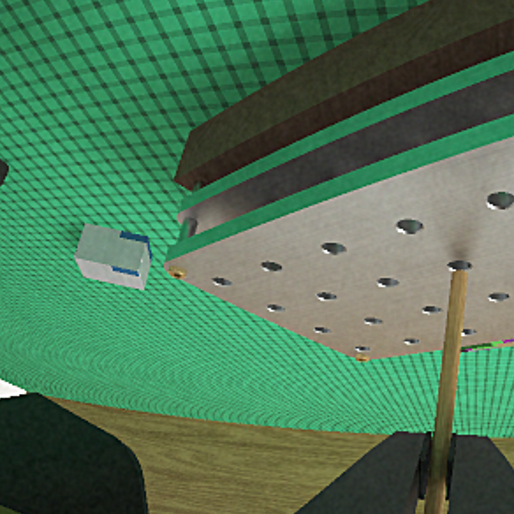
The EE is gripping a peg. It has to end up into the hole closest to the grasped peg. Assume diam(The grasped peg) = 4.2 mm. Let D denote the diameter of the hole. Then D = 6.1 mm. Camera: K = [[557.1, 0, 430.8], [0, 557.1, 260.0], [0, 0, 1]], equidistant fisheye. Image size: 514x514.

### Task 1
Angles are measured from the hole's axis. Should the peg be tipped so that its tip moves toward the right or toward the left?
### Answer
Its tip should move toward the left.
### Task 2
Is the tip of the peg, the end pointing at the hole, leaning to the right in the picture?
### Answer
Yes
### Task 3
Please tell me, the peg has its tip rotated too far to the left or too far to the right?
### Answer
Too far to the right.
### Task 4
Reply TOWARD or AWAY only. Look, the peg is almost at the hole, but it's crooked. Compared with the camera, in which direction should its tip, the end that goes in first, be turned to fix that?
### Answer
TOWARD
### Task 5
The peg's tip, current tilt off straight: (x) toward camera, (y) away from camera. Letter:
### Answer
y
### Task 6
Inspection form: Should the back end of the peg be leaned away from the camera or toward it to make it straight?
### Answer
The back end should be leaned 3° away from the camera.
